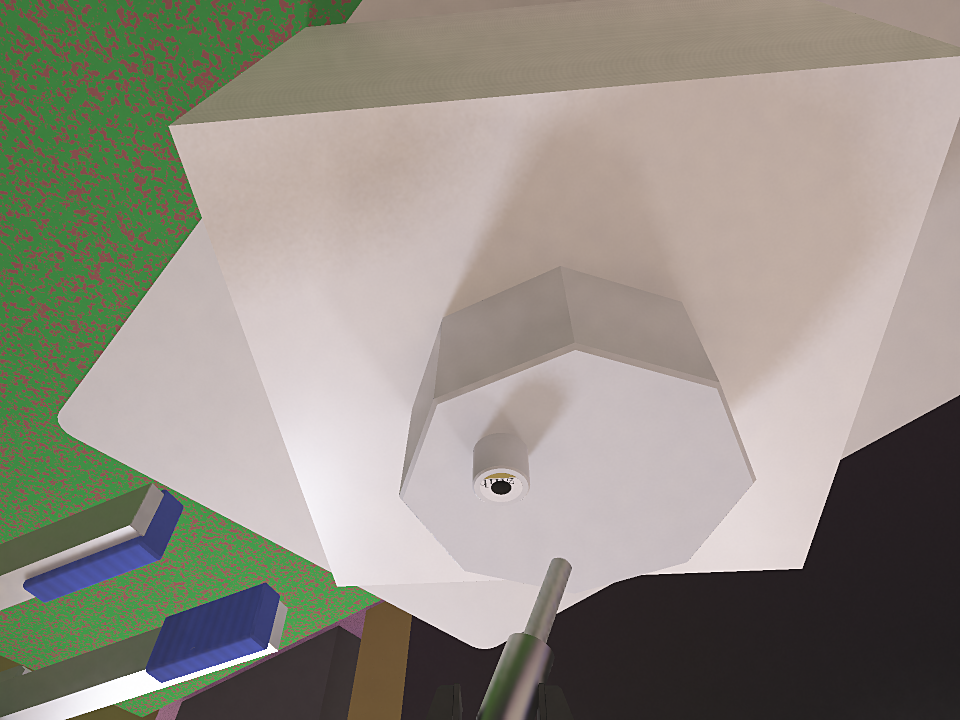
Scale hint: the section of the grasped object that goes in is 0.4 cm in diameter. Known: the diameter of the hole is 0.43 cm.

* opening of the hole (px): [501, 487]
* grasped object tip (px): [562, 562]
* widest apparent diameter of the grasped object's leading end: 15 px
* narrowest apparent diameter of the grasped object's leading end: 9 px
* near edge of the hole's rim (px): [500, 480]
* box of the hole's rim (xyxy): [490, 480, 511, 494]
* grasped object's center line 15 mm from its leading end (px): [536, 633]
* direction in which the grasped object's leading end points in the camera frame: [0.39, -0.54, 0.75]
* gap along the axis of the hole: 17.9 mm
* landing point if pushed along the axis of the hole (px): [554, 489]
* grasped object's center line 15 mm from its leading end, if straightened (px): [570, 639]
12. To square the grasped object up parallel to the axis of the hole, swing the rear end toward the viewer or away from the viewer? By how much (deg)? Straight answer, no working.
2° away
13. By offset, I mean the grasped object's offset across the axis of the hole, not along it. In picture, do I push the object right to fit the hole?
No
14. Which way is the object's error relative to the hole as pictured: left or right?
Right
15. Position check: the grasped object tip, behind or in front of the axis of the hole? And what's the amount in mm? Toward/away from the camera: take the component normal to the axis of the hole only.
1.4 mm behind
